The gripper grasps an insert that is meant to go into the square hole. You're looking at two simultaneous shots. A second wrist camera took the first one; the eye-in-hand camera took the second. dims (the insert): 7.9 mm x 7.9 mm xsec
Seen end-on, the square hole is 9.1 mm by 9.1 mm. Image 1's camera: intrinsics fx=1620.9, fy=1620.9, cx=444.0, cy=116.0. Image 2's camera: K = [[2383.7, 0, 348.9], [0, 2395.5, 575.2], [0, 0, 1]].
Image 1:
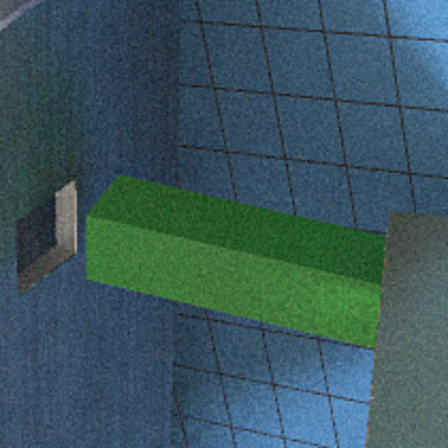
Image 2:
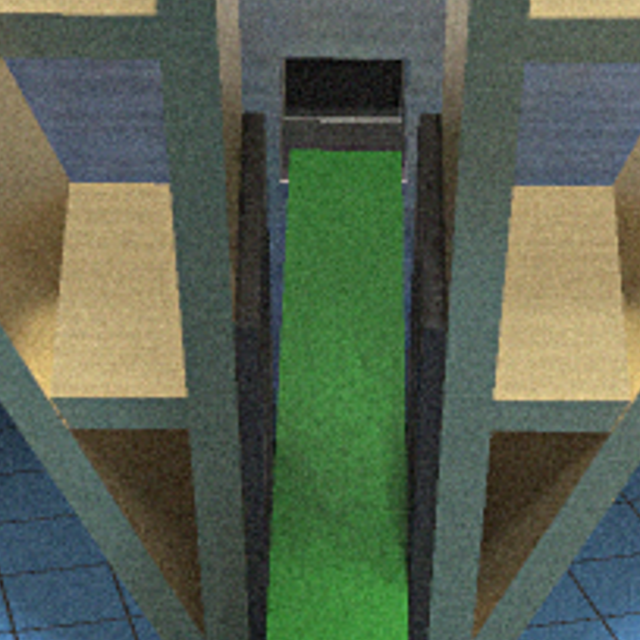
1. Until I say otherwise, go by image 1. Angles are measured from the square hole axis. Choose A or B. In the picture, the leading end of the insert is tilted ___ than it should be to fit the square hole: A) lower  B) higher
A

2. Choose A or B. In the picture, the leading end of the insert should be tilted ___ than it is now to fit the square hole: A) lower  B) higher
B

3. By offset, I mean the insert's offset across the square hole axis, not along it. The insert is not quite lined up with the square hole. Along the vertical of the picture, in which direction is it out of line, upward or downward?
Upward

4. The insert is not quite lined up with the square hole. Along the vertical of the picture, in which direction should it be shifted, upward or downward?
Downward

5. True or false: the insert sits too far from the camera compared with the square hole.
True

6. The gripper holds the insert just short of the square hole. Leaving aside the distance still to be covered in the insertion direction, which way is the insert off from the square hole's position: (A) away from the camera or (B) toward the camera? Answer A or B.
A

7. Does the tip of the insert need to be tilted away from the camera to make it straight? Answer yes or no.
yes

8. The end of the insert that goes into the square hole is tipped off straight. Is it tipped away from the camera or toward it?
toward

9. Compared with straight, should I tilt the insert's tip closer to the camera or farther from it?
Farther from the camera.
